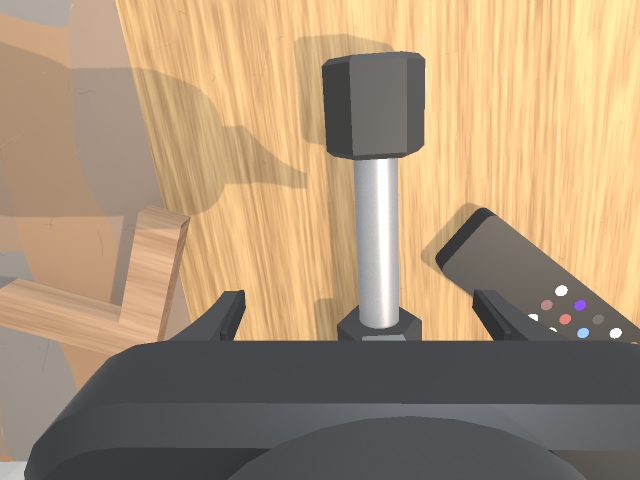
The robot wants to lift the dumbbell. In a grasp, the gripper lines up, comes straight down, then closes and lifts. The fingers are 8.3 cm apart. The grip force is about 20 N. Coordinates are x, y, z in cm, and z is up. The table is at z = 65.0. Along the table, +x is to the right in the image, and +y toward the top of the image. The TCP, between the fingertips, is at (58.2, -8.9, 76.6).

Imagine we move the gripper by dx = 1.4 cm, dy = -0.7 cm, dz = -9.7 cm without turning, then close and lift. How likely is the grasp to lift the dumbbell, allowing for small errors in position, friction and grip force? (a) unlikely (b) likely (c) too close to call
b
